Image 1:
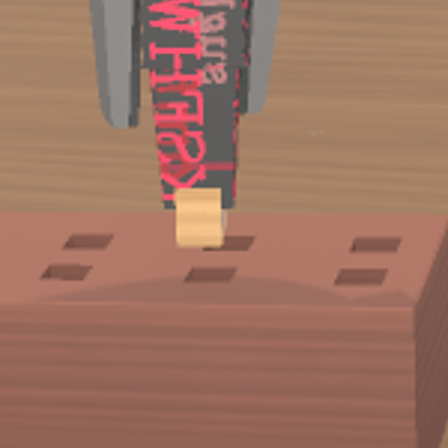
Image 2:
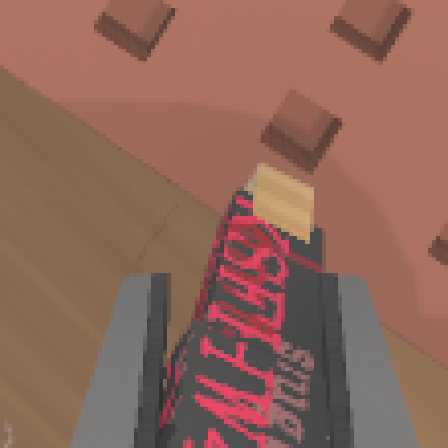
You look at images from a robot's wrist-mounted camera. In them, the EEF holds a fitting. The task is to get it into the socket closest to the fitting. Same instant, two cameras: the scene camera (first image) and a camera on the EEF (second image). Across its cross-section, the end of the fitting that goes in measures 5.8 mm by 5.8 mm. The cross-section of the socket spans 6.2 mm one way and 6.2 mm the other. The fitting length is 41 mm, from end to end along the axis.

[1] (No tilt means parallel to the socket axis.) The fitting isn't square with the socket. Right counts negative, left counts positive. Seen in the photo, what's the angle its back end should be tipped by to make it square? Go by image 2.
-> -2°
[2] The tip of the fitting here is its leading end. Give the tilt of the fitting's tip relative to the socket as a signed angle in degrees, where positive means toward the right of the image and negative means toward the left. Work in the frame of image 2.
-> +2°
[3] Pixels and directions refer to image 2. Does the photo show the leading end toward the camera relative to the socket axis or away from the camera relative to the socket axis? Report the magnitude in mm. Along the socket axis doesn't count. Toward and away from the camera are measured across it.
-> 4 mm away
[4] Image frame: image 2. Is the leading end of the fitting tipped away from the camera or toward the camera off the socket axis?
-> Toward
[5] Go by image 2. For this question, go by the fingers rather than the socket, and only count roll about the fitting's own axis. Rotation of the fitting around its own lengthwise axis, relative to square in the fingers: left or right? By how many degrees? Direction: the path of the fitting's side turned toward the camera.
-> 25 degrees right
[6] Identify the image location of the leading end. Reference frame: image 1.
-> (201, 236)
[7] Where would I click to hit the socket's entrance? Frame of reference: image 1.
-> (210, 274)
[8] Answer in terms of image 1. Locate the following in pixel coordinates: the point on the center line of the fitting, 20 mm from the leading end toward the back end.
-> (196, 97)
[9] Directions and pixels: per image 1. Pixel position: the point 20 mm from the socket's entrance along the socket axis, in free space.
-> (204, 131)
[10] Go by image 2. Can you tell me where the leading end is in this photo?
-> (274, 199)
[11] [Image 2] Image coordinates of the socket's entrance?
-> (301, 131)
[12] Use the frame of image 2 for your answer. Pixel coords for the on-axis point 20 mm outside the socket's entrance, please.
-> (296, 227)
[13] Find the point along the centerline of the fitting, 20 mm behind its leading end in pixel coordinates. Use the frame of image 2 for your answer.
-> (256, 338)
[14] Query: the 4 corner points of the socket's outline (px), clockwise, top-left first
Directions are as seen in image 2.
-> (291, 87), (344, 122), (310, 175), (258, 139)
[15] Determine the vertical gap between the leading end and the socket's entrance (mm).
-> 7
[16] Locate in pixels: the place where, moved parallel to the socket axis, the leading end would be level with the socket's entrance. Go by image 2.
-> (276, 167)
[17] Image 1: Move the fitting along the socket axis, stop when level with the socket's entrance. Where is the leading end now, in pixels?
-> (203, 285)
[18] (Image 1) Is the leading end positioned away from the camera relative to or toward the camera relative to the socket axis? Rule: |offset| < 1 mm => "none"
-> Toward
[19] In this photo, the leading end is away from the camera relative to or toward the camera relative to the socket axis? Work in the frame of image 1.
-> Toward
